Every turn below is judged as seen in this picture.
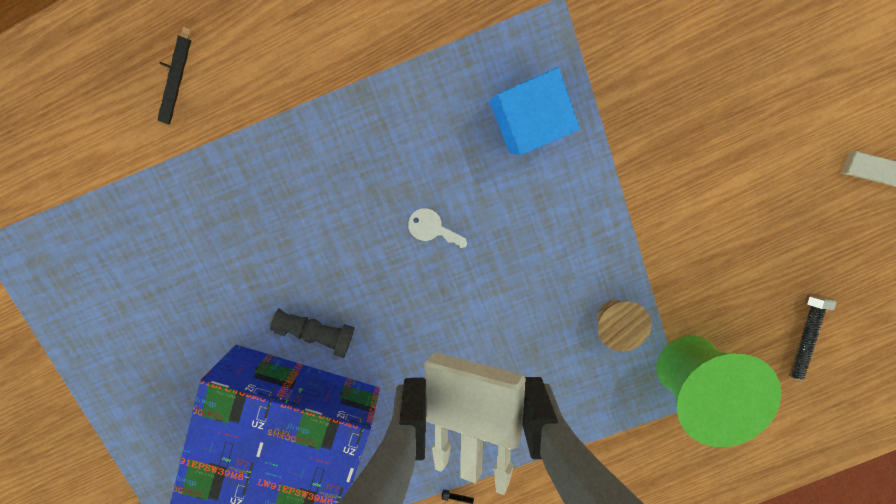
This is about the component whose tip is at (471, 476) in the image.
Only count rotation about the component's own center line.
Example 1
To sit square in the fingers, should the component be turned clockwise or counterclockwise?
counterclockwise
